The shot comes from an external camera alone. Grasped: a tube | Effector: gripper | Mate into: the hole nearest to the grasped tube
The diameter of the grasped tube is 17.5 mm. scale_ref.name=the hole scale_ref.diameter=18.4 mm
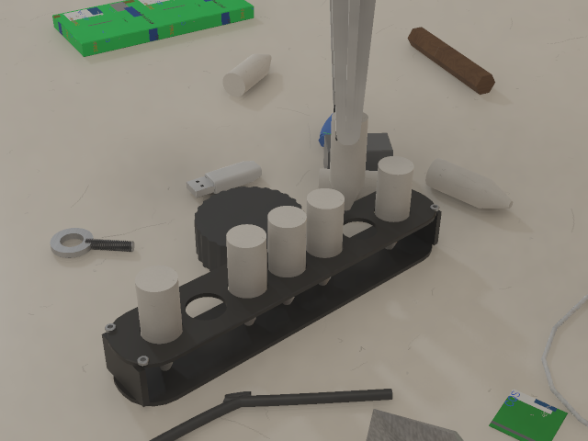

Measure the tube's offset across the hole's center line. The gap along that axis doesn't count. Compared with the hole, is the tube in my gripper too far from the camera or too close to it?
It's too far from the camera.
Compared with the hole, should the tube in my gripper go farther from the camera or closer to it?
It should go closer to the camera.
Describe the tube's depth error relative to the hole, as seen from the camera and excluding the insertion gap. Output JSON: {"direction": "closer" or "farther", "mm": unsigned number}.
{"direction": "farther", "mm": 13}
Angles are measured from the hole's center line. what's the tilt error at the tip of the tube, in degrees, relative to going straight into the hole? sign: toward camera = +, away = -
+5°
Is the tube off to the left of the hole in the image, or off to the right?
It's off to the left.
